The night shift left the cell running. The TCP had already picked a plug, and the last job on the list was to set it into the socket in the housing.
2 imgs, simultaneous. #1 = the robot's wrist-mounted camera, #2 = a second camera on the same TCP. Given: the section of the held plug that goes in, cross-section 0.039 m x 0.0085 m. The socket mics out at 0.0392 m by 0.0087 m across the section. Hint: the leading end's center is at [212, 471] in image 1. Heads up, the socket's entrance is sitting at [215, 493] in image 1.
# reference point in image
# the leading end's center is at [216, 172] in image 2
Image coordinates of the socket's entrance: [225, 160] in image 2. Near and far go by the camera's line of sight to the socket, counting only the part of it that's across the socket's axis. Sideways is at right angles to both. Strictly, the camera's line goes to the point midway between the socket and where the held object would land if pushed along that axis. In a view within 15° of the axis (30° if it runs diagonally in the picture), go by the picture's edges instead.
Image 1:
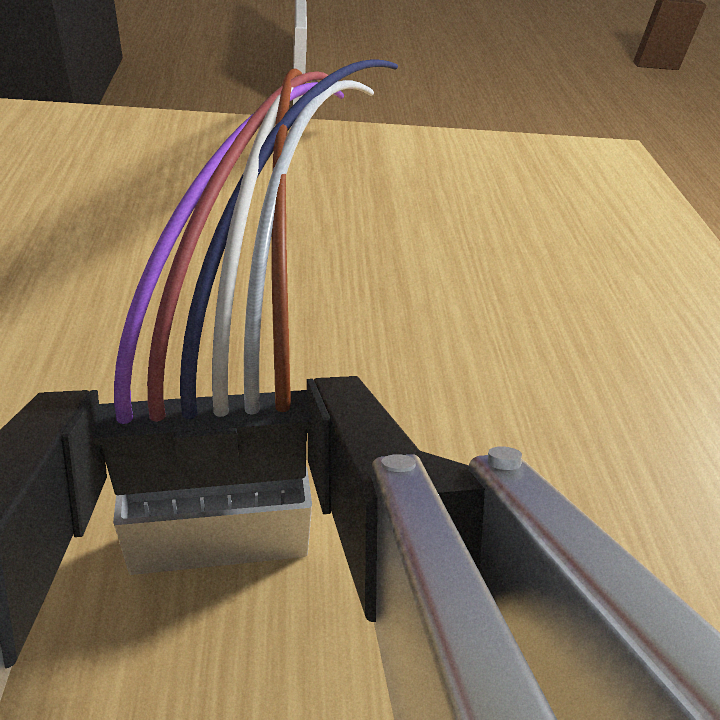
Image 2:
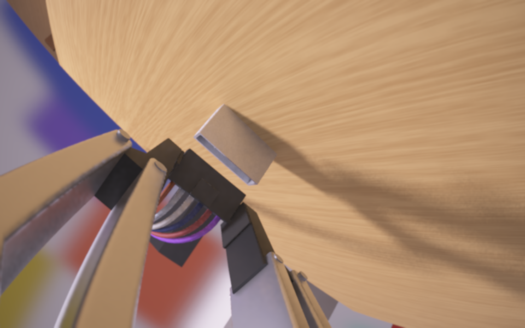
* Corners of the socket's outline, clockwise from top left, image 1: [124, 484], [301, 470], [305, 502], [120, 519]
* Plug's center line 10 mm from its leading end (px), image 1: [208, 439]
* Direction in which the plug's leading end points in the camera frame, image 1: [-0.07, 0.75, 0.65]
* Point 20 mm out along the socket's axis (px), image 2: [203, 190]
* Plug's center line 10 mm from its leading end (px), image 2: [205, 188]
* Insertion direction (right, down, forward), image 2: [0.51, -0.76, 0.41]
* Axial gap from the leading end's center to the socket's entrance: 0.008 m
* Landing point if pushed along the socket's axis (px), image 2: [225, 160]
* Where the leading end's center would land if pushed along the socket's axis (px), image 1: [214, 493]
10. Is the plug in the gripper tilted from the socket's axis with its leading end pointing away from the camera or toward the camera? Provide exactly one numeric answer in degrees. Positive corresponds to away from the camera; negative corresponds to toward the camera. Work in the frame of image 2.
-3.8
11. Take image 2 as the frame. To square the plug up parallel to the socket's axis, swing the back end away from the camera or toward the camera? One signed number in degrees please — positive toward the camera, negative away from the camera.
3.8
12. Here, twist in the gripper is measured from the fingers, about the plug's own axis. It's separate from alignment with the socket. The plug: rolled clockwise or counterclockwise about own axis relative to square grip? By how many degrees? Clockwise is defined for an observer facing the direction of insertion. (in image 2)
0.0°
